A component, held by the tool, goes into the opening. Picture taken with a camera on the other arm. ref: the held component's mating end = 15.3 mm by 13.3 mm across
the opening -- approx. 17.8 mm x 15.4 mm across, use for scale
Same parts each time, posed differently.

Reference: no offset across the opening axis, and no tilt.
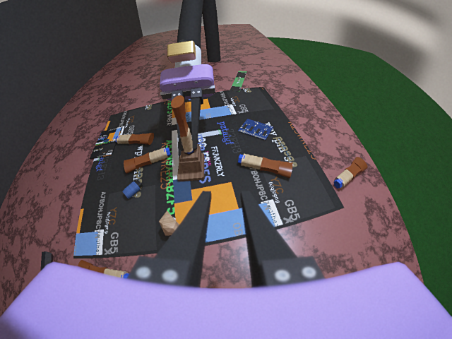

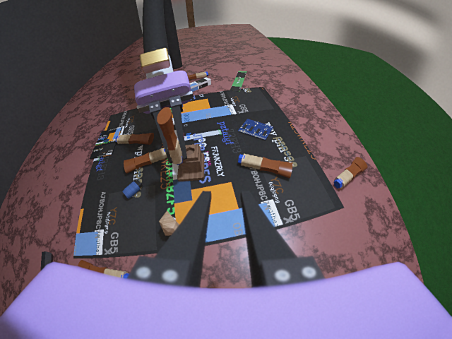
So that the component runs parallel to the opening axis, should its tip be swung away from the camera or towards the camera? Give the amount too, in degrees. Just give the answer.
5° towards
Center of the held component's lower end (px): (178, 160)

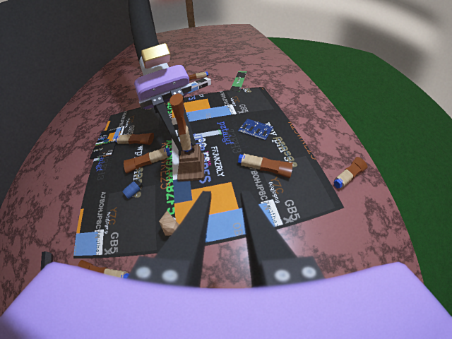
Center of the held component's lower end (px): (187, 148)

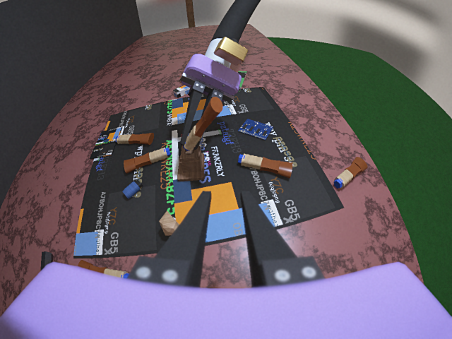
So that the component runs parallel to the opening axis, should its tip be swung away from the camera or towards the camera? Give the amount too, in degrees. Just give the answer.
14° towards
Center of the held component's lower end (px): (187, 147)

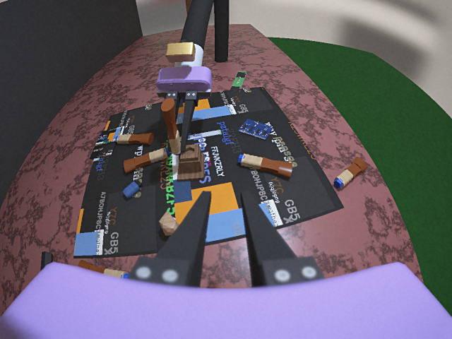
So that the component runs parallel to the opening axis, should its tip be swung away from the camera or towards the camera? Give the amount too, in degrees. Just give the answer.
3° towards
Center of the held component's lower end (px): (177, 152)

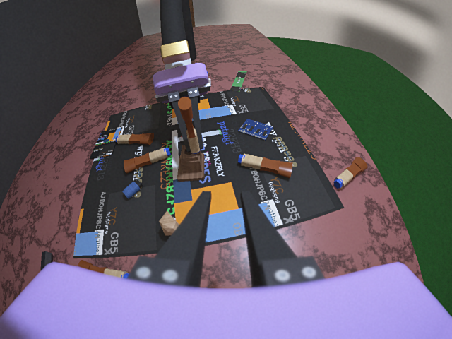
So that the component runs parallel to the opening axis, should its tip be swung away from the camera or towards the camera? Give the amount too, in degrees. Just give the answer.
2° towards
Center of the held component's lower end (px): (195, 150)
